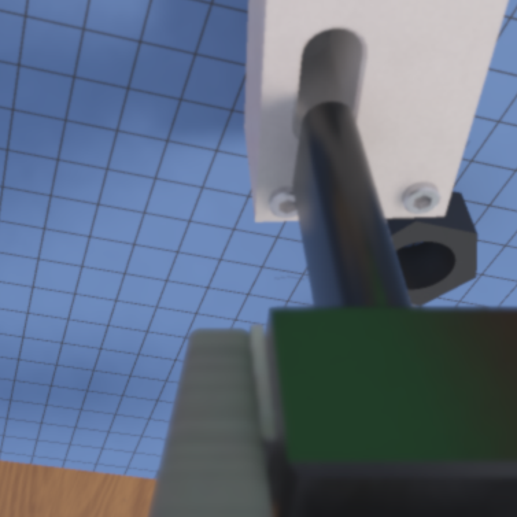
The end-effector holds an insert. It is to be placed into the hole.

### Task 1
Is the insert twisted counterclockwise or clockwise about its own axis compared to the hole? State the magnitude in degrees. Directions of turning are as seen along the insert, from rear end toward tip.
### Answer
3 degrees clockwise
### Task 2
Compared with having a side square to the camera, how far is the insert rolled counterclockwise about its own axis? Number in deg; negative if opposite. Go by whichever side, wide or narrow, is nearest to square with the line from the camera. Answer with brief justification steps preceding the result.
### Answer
Across its tip, its midline runs from [302, 149] to [340, 149]
Square to the camera, that would run from [303, 154] to [340, 144]
So it's rolled about 18° clockwise
Answer: -18
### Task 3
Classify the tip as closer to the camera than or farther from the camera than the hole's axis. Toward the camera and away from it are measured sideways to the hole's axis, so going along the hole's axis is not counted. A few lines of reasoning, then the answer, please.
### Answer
Tip at [321, 149], hole at [328, 91]
Gap along the axis ≈ 2.2 mm
Pushed straight in, it lands at [319, 141]
Its miss has a component of 46.4 px farther from the camera
Scale that way ≈ 4.83 px/mm
Offset = 46.4 / 4.83 = 9.6 mm
Answer: farther
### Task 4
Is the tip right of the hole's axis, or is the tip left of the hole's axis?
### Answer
left
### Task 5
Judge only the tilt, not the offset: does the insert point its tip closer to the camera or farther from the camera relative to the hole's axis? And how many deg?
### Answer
1 degree farther
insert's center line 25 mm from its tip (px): [346, 257]
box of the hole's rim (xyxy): [295, 30, 363, 144]
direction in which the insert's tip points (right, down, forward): [0.00, -0.70, 0.71]
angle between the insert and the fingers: 0 degrees
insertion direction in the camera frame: [0.00, -0.72, 0.70]
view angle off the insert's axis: 39 degrees
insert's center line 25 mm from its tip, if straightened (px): [345, 259]
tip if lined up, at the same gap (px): [330, 99]
